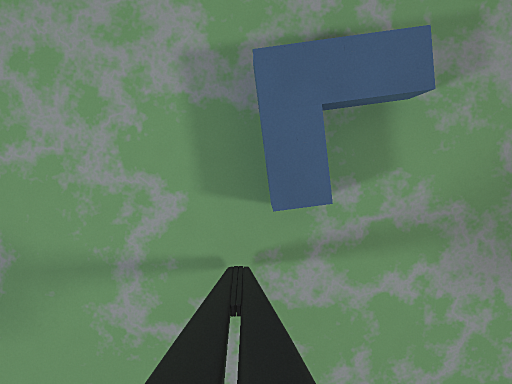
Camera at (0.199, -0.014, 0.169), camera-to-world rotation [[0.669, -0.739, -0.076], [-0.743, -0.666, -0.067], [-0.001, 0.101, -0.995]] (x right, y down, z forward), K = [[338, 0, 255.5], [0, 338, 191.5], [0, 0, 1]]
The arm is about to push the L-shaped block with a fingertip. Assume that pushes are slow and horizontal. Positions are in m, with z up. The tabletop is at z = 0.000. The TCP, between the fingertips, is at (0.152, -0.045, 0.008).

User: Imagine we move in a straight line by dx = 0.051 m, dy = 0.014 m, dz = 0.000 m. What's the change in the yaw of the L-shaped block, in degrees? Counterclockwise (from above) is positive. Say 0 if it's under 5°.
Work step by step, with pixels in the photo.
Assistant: The push goes from (238, 270) to (286, 174).
In the photo, it goes mostly up.
The center of mass is at (321, 106).
The push's line passes through the center of mass.
Pushing up, through the center of mass, slides it with almost no turn.
Answer: 0

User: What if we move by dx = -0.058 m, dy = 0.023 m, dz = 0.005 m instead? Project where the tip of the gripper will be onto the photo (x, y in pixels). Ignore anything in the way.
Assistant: (122, 331)
